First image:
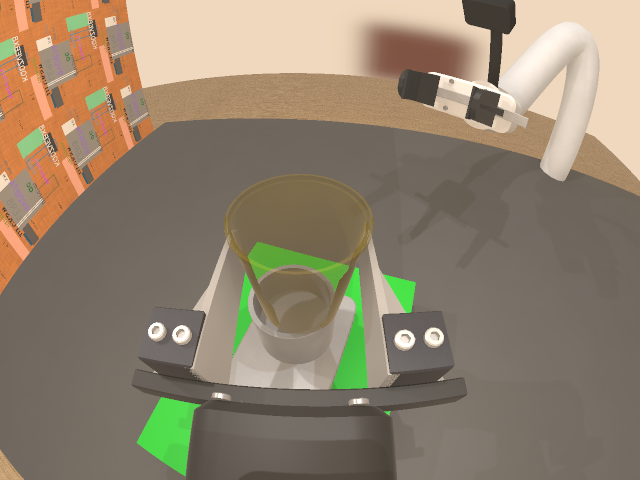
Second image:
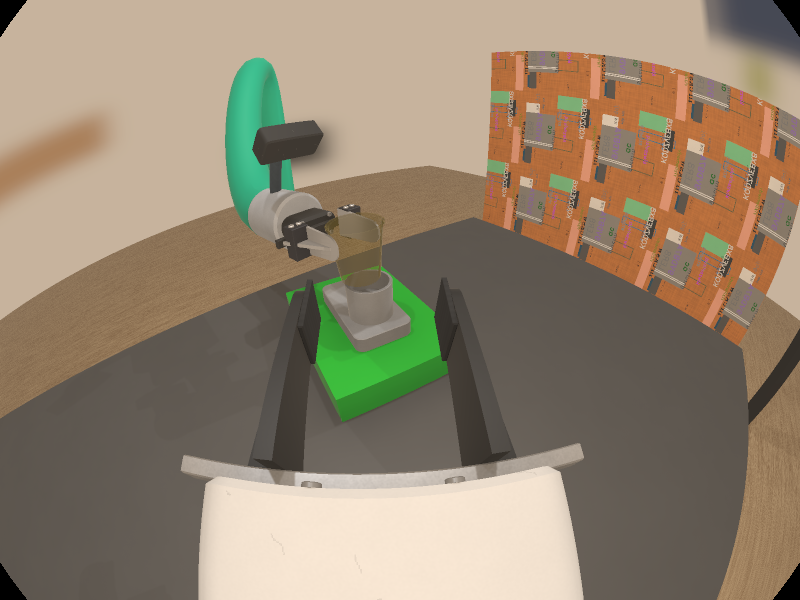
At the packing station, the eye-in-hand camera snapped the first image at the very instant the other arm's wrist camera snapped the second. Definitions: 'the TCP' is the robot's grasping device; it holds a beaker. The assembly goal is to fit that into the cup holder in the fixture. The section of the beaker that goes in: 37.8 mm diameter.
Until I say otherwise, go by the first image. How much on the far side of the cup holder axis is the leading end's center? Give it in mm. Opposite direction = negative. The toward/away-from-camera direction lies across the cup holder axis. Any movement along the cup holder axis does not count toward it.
-5
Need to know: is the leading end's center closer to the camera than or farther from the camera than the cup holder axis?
Closer
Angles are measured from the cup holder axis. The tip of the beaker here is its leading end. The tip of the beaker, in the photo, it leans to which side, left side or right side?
left
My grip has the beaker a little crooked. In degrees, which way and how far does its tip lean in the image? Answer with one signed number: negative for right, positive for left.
2°
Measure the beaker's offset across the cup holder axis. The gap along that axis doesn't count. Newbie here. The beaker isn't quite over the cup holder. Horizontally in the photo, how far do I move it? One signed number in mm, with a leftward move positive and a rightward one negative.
+5 mm
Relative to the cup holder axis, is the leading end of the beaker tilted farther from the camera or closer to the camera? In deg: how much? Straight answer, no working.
0°
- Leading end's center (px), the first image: (300, 299)
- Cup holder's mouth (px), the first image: (291, 298)
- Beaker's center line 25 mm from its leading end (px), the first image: (299, 266)
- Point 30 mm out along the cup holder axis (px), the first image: (286, 260)
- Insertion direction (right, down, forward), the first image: [0.00, 0.70, 0.71]
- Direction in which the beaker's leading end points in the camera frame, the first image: [-0.04, 0.70, 0.71]
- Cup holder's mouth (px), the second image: (368, 280)
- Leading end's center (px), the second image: (360, 275)
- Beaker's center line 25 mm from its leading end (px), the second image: (358, 252)
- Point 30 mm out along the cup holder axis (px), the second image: (366, 252)
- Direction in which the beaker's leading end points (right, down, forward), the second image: [0.04, 0.81, 0.59]
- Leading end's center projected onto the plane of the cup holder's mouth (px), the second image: (361, 281)
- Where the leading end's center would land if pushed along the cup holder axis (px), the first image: (301, 305)
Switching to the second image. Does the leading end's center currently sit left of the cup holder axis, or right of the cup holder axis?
Left
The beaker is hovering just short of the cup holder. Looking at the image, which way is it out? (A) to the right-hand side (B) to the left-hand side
B
